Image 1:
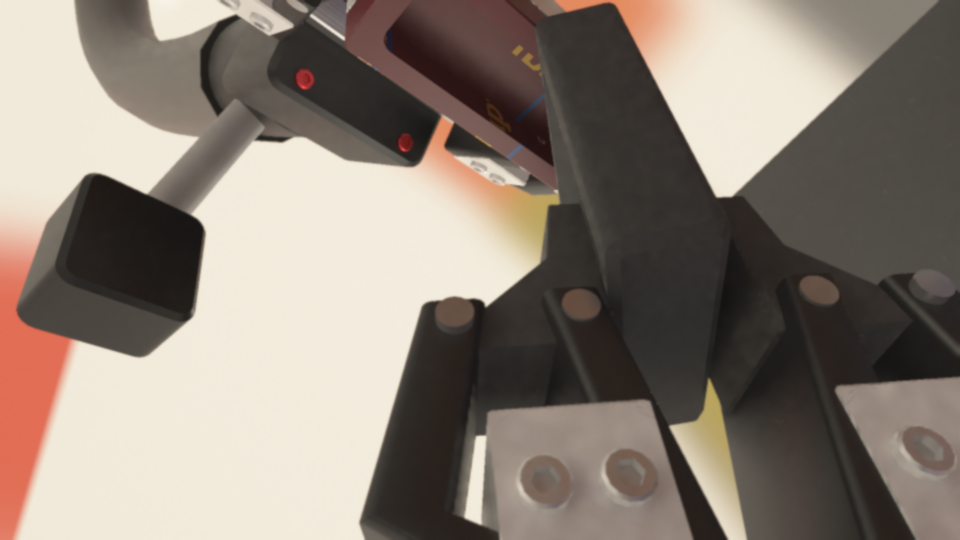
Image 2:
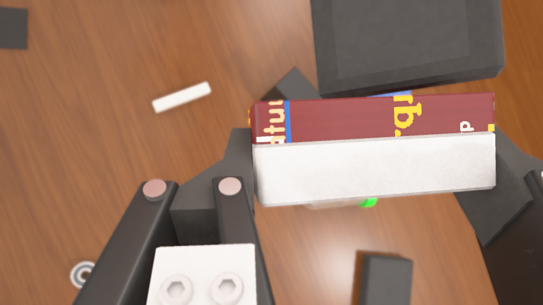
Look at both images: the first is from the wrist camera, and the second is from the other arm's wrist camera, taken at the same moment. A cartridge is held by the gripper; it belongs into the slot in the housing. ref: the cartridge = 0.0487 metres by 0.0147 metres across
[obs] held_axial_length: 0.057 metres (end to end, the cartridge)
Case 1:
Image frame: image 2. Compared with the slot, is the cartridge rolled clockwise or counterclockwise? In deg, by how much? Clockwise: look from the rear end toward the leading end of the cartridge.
36° clockwise
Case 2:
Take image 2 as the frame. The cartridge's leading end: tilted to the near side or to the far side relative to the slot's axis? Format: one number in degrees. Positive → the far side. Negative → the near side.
-1
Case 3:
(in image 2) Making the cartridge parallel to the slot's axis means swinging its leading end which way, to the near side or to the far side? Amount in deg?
1° to the far side
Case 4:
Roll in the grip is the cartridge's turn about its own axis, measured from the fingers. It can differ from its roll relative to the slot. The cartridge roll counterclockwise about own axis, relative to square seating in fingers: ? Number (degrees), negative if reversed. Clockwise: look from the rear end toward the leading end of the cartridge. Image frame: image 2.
+13
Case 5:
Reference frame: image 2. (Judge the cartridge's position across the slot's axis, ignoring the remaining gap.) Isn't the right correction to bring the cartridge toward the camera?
Yes
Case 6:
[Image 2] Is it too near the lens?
No
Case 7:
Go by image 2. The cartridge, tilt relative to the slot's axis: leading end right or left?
Right
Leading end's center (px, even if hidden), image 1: (584, 120)
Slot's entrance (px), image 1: (506, 87)
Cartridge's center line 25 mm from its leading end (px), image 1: (613, 202)
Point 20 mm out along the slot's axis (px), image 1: (520, 154)
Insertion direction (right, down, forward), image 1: [-0.10, -0.77, 0.63]
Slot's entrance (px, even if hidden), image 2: (360, 101)
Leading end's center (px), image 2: (404, 89)
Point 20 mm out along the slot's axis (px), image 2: (357, 26)
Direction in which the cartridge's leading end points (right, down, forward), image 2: [0.10, 0.99, 0.03]
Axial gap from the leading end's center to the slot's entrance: 3.6 mm
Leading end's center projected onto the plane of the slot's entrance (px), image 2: (404, 101)
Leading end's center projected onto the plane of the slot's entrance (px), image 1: (580, 109)
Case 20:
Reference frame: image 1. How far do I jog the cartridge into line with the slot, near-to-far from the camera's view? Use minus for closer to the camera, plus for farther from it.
-10.8 mm
